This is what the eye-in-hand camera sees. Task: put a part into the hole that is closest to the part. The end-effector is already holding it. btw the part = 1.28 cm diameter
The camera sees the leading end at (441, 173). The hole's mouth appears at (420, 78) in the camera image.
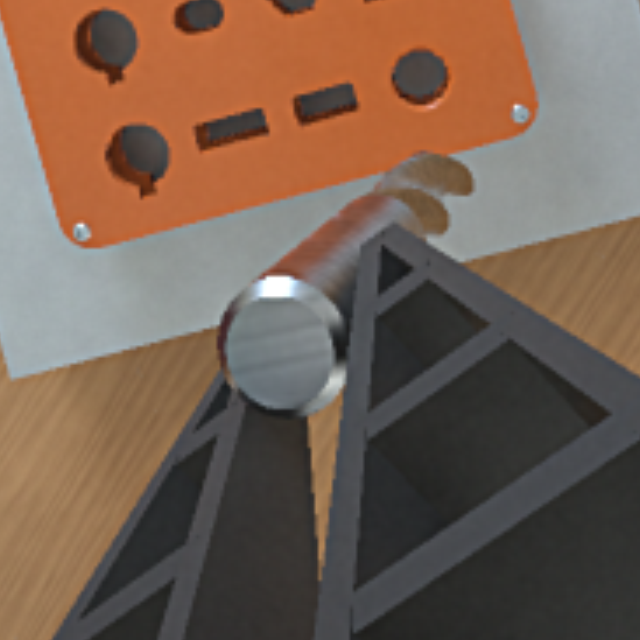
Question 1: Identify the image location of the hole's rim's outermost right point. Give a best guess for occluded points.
(449, 79)

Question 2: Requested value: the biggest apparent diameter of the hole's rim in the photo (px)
57

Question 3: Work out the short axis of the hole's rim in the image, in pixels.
56

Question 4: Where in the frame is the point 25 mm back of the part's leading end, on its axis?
(419, 198)

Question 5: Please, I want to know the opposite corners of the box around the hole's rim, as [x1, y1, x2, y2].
[392, 50, 449, 106]

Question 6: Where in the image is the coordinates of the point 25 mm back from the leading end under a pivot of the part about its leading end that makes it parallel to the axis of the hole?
(448, 210)

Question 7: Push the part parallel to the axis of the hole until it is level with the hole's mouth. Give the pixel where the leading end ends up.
(427, 94)

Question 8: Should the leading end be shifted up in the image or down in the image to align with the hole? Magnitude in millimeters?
4.0 mm up

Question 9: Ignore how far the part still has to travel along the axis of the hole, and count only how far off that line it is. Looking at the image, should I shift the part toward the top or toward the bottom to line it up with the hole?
Shift it toward the top of the image.

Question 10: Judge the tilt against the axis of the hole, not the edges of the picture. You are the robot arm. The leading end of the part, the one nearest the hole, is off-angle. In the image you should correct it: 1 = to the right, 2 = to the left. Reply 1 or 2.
2

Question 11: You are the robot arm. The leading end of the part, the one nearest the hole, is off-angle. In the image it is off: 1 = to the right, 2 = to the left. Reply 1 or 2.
1

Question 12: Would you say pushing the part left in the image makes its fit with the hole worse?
No

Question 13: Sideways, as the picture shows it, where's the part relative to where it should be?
Too far right

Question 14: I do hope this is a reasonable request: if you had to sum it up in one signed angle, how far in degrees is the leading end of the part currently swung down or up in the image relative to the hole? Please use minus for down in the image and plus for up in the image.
-4°

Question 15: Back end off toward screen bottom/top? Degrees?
Toward screen top, 4°

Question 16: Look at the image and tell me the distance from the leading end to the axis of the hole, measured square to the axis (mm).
4.4

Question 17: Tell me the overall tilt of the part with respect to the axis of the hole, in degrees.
11
